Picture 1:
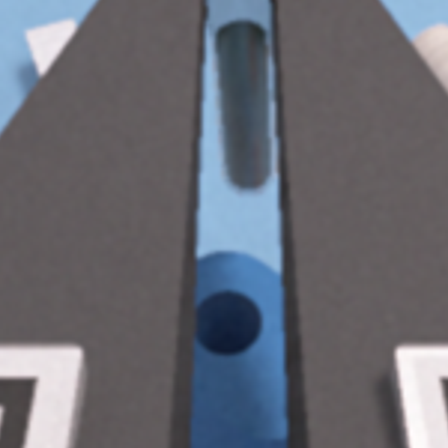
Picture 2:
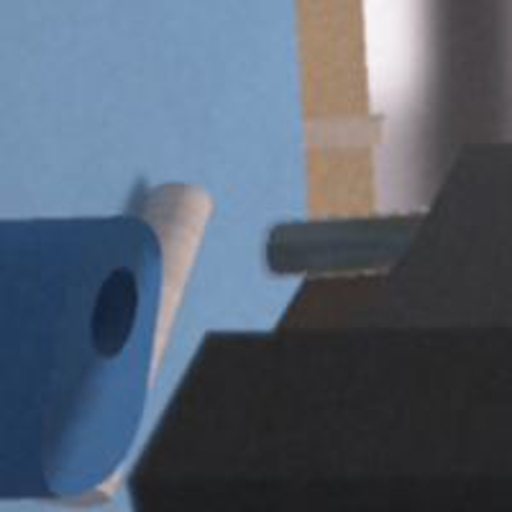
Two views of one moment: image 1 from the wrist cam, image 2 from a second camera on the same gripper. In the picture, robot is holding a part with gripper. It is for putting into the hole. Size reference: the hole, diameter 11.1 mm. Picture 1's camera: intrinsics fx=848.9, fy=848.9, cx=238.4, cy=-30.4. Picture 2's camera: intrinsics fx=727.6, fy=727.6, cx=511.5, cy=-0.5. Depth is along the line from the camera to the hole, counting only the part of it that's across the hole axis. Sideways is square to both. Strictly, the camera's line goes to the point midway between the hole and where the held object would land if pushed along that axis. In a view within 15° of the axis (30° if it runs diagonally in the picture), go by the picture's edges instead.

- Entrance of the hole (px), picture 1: (227, 322)
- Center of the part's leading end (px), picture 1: (248, 176)
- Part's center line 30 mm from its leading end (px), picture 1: (241, 36)
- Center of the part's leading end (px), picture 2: (268, 249)
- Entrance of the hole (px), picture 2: (115, 312)
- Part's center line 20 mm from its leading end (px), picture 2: (399, 240)
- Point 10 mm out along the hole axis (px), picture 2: (193, 309)
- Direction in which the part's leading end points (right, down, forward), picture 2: [-1.00, 0.06, 0.00]
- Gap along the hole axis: 14 mm
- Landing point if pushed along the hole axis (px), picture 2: (177, 252)
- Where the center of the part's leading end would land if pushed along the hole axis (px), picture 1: (249, 229)
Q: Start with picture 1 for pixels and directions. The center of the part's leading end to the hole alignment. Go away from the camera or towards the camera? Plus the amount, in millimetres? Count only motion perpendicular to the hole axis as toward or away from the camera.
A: Towards, 17 mm
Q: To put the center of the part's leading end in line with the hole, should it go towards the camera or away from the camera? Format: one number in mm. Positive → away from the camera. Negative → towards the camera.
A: -17
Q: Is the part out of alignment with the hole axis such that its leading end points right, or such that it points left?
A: Right
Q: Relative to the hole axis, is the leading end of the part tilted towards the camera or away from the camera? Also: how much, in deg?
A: Towards, 1 deg
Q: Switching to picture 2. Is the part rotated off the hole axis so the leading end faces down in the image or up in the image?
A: Down
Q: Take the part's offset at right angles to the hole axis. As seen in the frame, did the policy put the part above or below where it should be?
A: Above
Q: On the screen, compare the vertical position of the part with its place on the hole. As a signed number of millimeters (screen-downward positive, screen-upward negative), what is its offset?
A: -8 mm
